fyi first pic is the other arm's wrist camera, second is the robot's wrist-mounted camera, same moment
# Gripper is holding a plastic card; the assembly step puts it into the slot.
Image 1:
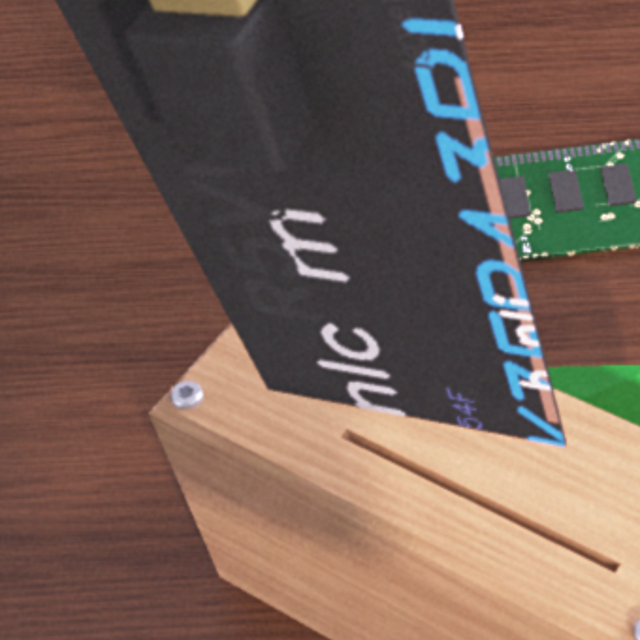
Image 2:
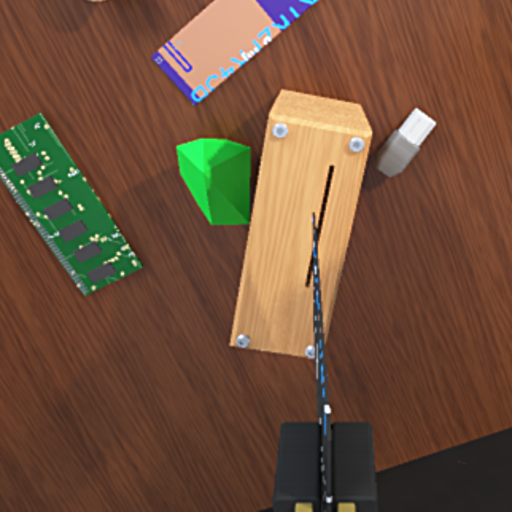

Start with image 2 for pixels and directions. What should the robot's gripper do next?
Tilt the plastic card's tail end 3 degrees left and 8 degrees closer to the camera, pivoting on its leading end. Roll it 11 degrees clockwise, as seen from its tail end. Shift the plastic card 0.0017 m right and 0.0110 m closer to the camera. Then push it straight in.
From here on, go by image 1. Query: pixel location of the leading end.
(410, 415)
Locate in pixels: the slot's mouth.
(474, 497)
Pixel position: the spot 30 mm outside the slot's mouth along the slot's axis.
(463, 391)
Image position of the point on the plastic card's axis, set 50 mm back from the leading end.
(320, 197)
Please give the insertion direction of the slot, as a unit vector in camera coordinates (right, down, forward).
[0.07, 0.58, 0.81]
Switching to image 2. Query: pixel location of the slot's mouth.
(319, 228)
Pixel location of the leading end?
(314, 273)
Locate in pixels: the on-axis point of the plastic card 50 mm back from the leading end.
(320, 385)
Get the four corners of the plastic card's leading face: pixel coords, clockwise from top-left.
(312, 215), (314, 215), (315, 325), (313, 325)
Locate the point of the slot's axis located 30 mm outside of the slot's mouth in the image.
(319, 265)
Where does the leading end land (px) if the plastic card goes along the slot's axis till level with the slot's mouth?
(314, 252)
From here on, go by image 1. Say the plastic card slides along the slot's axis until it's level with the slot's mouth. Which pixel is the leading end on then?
(419, 471)
